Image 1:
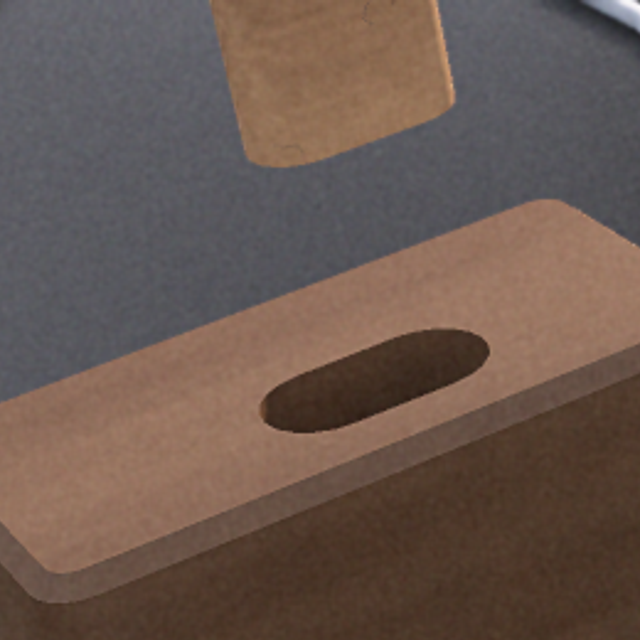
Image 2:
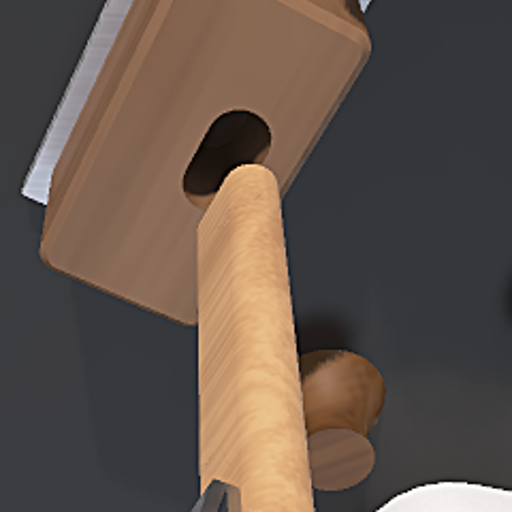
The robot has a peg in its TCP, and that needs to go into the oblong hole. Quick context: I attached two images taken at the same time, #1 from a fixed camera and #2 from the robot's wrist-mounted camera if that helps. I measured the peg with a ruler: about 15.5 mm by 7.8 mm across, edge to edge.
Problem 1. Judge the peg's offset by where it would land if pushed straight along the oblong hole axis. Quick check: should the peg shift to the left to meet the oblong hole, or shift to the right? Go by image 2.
It should shift to the left.

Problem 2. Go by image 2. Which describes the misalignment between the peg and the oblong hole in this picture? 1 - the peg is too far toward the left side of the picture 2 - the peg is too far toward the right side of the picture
2
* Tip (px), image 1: [350, 124]
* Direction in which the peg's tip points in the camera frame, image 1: [0.15, 0.84, 0.53]
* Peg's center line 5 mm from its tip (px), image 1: [336, 57]
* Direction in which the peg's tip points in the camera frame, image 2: [0.01, -0.69, 0.73]
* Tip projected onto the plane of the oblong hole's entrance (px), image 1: [403, 367]
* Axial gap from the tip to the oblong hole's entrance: 19 mm
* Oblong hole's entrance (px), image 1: [375, 379]
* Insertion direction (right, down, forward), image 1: [0.15, 0.84, 0.53]
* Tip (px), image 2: [237, 212]

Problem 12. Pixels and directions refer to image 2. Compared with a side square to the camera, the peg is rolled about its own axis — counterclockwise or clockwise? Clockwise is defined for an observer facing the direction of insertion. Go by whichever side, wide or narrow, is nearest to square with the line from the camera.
Clockwise

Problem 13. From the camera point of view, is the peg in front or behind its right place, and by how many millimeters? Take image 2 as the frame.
In front, 2 mm

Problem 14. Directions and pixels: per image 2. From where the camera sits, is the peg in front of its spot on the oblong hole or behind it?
in front
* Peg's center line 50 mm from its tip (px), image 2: [250, 435]
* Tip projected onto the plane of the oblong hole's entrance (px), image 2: [233, 149]
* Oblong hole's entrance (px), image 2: [226, 162]
